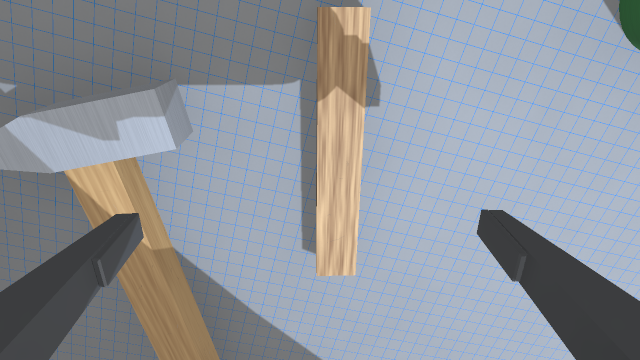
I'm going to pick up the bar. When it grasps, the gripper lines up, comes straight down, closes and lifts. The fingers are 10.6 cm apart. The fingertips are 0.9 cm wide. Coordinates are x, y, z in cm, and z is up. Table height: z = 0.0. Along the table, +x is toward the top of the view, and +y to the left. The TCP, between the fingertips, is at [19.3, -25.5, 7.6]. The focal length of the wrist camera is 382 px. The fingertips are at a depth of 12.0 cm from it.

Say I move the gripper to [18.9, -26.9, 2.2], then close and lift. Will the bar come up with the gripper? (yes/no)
no
